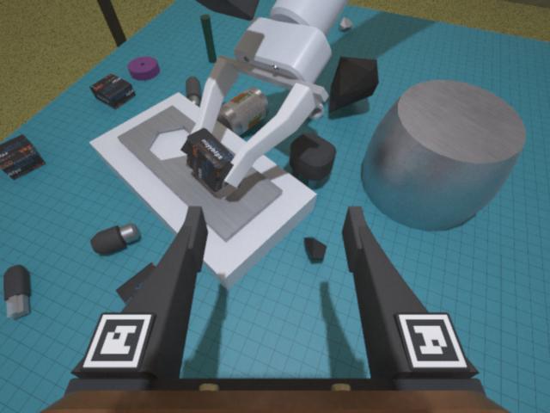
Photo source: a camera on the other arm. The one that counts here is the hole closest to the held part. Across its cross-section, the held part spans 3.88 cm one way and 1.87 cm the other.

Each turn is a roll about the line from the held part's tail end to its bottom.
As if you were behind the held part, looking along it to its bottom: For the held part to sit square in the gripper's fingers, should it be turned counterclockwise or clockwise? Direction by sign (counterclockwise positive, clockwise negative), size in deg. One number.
-3.5
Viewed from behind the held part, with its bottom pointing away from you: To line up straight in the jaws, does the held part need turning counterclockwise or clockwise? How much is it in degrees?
3.5° clockwise
